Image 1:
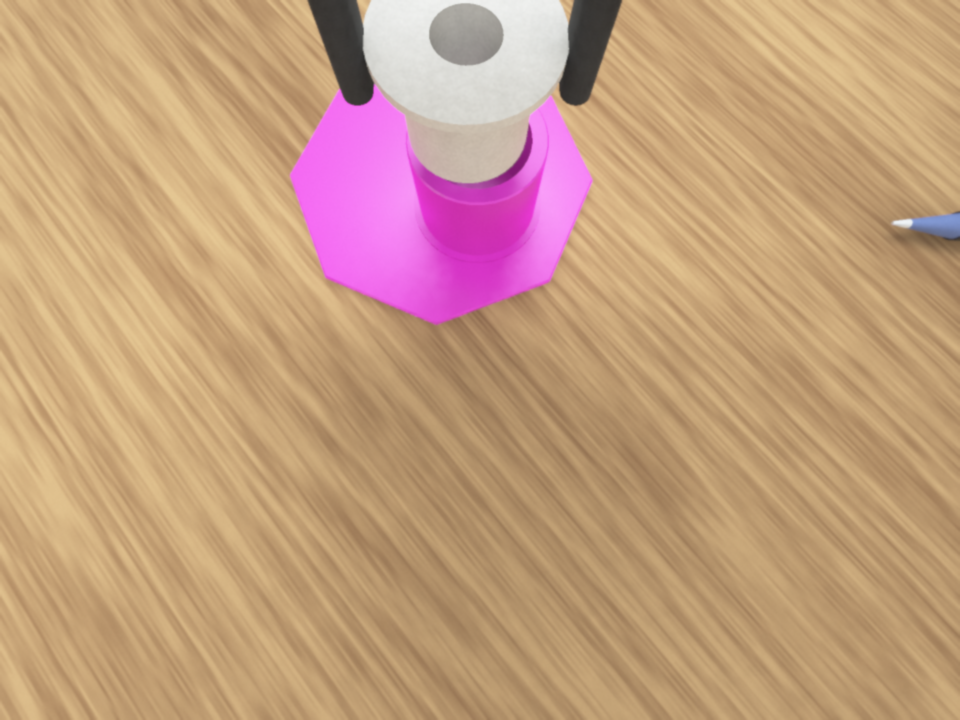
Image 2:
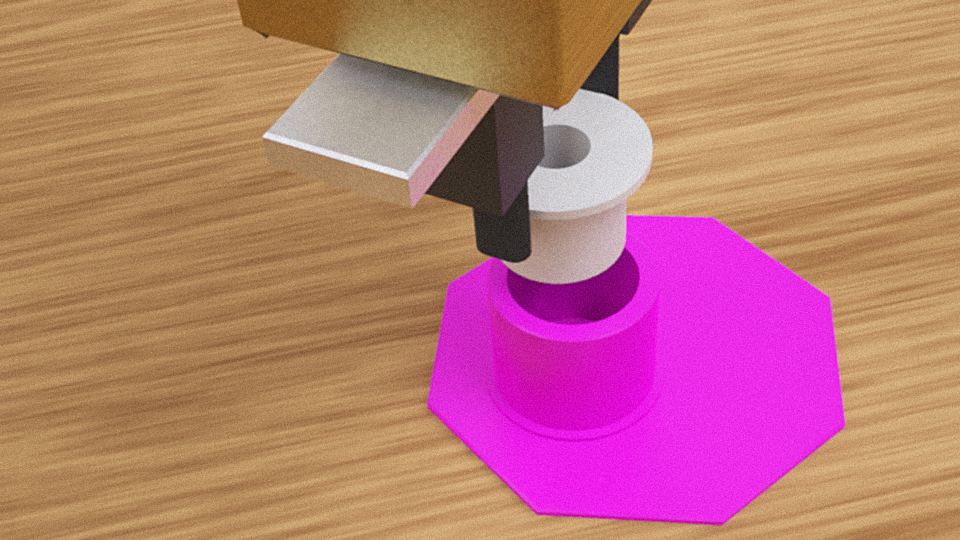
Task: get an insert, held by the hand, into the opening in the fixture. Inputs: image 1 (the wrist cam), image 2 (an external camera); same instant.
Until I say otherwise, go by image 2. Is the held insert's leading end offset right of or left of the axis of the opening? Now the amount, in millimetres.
Left, 3 mm
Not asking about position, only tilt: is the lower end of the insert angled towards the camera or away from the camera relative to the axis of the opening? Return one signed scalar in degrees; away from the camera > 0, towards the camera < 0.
1
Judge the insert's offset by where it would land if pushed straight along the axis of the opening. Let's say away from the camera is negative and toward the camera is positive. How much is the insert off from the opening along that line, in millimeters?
-4 mm
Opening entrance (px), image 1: [477, 138]
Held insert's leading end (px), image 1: [467, 129]
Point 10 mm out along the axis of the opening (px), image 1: [477, 106]
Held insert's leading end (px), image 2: [559, 235]
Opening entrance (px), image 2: [572, 275]
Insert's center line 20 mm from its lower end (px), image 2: [556, 158]
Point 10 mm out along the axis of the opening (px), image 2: [572, 239]
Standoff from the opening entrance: 8 mm
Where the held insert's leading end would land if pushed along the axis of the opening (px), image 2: [560, 263]
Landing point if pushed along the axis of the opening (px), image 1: [468, 152]
